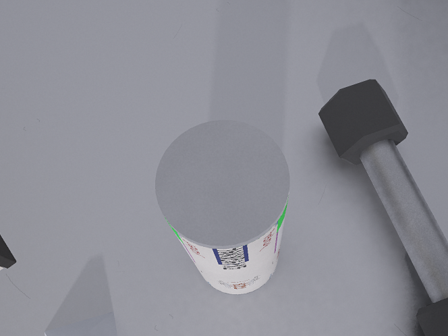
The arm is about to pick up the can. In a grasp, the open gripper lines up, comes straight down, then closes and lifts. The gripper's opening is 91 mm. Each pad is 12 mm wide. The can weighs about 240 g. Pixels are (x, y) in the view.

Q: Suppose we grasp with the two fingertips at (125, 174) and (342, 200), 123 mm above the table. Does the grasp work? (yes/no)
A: yes
